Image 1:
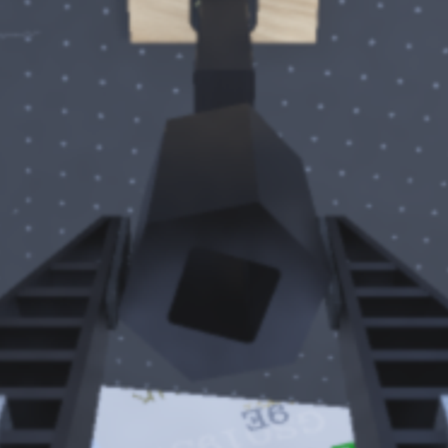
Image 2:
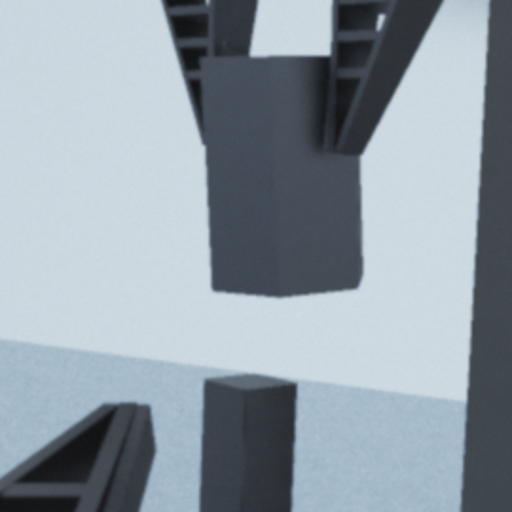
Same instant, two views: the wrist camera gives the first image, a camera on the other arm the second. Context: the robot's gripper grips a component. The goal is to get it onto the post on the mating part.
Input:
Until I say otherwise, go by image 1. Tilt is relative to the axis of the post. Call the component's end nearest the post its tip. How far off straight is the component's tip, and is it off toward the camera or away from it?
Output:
5.8°, away from the camera
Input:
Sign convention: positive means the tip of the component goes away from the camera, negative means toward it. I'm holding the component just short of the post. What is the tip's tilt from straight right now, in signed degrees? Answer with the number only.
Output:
5.8
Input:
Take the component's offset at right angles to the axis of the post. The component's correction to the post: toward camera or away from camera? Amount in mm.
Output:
Toward camera, 8.2 mm.
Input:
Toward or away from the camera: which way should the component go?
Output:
Toward the camera
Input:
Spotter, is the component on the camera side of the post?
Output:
No
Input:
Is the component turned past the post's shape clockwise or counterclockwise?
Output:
clockwise
